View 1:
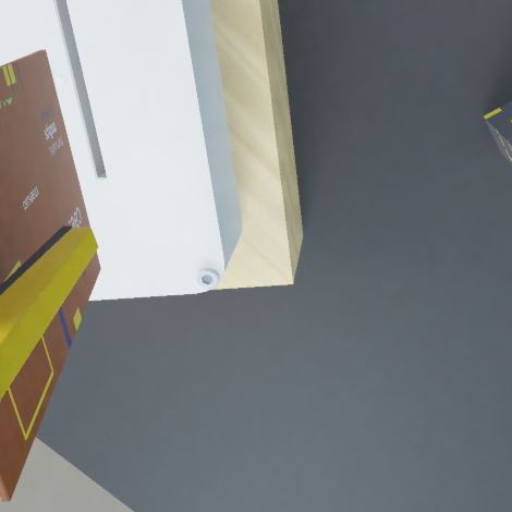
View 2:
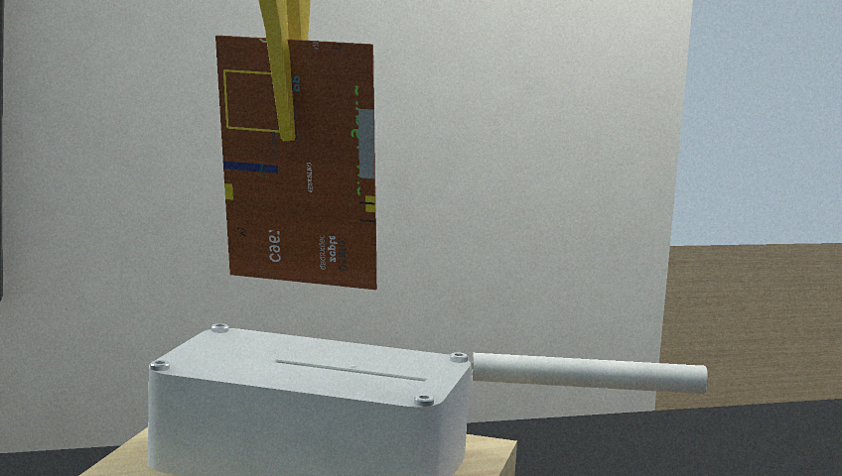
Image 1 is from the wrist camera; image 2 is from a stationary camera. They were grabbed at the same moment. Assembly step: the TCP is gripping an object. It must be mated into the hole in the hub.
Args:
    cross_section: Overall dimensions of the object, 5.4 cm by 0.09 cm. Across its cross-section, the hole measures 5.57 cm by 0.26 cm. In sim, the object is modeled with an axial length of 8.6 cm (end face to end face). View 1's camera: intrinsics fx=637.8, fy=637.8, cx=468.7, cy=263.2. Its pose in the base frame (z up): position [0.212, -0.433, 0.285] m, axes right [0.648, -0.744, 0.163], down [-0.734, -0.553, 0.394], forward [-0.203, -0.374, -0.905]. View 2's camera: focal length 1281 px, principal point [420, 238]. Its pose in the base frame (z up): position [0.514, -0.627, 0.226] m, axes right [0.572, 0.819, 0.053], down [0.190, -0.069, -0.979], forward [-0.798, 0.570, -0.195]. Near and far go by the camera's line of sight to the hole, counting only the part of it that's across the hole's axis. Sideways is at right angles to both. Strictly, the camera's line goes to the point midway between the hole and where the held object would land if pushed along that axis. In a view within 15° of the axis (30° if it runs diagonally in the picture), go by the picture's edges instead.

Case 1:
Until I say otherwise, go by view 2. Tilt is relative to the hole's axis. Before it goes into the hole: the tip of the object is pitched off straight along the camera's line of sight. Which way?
Away from the lens
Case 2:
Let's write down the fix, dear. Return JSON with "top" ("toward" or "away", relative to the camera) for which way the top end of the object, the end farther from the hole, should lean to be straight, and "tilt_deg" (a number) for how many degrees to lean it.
{"top": "away", "tilt_deg": 10}
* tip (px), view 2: [302, 282]
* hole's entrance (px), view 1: [78, 79]
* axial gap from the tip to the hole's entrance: 32.0 mm
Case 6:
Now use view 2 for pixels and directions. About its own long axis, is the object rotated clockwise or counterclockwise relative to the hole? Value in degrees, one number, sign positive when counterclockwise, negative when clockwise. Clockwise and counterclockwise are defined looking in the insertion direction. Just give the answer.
0
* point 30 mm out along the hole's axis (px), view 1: [28, 96]
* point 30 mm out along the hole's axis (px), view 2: [352, 288]
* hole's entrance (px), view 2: [349, 370]
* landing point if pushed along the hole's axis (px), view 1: [118, 138]
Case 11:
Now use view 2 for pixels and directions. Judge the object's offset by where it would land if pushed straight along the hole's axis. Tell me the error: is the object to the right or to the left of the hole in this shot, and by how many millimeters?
To the left, 17.6 millimeters
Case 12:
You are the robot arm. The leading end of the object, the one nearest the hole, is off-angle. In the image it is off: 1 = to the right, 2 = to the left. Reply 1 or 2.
1
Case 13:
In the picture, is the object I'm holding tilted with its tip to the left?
No
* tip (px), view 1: [73, 166]
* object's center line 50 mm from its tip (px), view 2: [297, 145]
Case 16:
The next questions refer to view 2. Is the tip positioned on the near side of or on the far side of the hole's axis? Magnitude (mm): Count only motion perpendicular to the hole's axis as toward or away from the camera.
near side, 1.5 mm
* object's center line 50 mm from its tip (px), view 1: [19, 239]
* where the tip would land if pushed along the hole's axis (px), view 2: [299, 369]
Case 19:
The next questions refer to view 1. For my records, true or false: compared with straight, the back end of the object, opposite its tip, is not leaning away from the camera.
True
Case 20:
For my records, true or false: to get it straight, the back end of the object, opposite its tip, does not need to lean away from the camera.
False
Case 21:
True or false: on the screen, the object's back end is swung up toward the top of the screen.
False
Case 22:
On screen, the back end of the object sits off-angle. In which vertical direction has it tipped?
Down
